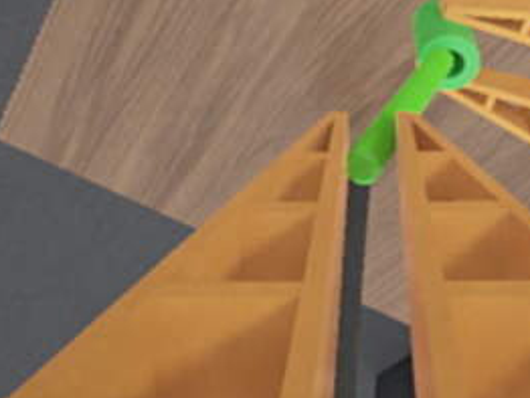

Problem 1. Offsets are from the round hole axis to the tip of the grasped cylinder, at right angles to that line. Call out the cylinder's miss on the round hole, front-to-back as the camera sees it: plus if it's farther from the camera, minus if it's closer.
-3 mm
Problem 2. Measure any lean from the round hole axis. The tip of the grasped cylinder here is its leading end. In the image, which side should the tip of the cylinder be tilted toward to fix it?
Left
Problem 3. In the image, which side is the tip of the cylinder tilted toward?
Right
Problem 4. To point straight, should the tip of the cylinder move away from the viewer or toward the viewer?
toward
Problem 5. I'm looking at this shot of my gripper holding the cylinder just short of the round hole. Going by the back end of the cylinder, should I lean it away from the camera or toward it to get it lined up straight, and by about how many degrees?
Away from the camera, 13°
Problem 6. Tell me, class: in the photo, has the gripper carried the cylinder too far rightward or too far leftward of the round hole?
It has carried it too far leftward.
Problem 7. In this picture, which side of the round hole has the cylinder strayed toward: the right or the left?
It has strayed toward the left.
